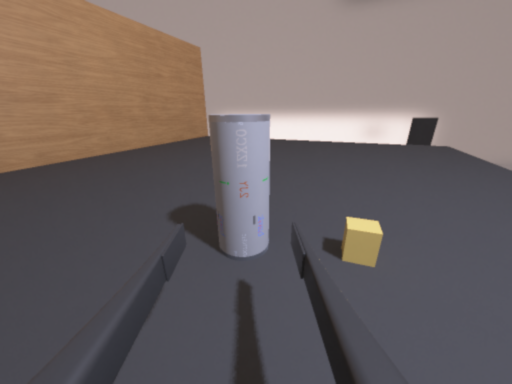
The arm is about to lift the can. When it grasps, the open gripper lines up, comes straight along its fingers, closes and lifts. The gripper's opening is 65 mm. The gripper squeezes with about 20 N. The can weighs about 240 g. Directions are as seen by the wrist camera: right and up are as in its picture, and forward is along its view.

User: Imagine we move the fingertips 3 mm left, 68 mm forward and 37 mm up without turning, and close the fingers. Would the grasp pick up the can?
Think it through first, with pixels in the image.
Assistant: Open fingertips: (206, 180) and (275, 179)
Their height above the table: 76 mm
Way in: clear.
The fingers overlap it by 21 mm from their tips.
Width at the pads: 51 mm
Once gripped, the pads press on it about 10° from head-on.
Weight: about 240 g
Center of mass: (242, 187)
The pads can hold that.
Answer: Yes
